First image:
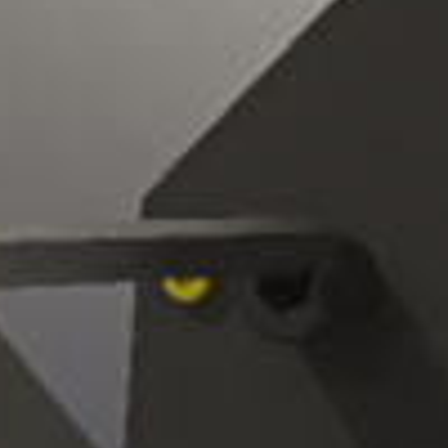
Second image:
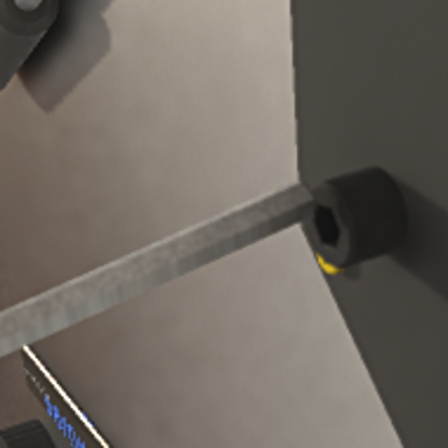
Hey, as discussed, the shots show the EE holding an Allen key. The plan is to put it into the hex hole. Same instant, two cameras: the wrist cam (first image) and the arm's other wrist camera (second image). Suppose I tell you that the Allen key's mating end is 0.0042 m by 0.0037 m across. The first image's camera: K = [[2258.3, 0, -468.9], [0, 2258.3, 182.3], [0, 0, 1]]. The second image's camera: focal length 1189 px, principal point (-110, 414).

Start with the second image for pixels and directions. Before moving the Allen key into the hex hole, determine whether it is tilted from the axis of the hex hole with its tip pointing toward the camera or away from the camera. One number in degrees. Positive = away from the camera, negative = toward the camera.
-4
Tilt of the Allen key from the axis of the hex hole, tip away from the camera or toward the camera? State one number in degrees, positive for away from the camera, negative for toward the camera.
-4
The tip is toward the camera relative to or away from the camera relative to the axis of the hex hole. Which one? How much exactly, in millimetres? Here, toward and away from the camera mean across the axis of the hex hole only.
1 mm toward
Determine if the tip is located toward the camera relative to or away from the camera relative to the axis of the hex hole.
Toward
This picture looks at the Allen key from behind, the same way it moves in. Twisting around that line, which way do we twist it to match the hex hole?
Clockwise.
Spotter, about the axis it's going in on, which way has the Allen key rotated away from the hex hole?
Counterclockwise
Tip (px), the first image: (303, 245)
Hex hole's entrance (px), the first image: (284, 283)
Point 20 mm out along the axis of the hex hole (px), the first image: (133, 267)
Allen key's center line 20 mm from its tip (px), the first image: (126, 251)
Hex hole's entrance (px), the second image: (326, 226)
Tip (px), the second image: (305, 197)
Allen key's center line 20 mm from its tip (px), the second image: (123, 279)
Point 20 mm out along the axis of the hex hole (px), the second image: (142, 284)
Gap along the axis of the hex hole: 2 mm
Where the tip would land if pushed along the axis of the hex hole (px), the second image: (323, 191)
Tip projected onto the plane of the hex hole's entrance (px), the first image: (317, 247)
